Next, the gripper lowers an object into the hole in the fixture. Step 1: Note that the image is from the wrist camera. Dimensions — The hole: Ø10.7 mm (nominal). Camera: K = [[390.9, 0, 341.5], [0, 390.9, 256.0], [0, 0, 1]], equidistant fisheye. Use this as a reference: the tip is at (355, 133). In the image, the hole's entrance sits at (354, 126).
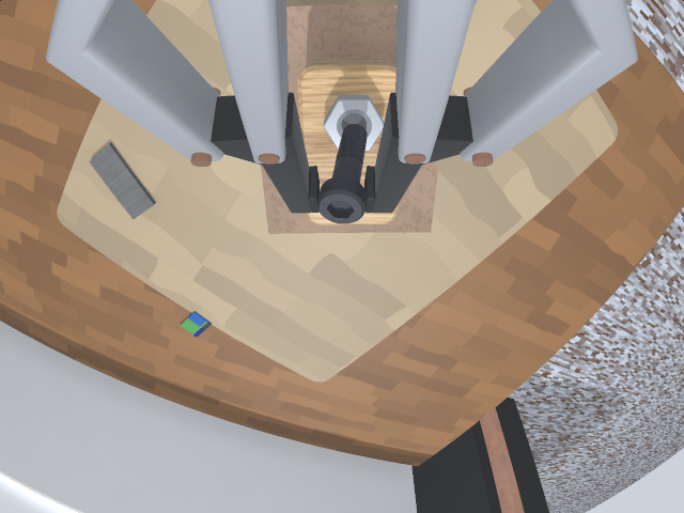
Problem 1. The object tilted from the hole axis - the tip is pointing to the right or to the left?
Right
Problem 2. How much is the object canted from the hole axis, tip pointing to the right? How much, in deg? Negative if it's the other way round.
8
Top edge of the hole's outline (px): (354, 114)
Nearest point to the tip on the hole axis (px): (355, 133)
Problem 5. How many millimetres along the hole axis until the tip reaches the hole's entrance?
Can't tell exactly from nearly end-on: about 1 to 19 mm. A look from the side would settle it.
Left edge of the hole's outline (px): (341, 126)
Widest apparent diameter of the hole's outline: 26 px
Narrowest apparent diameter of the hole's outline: 24 px
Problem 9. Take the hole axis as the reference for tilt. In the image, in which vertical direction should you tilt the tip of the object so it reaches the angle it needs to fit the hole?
Down
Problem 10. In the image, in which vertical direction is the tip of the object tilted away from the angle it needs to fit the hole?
Up
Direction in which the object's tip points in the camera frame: [0.13, -0.79, 0.60]
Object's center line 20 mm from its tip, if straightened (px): (356, 149)
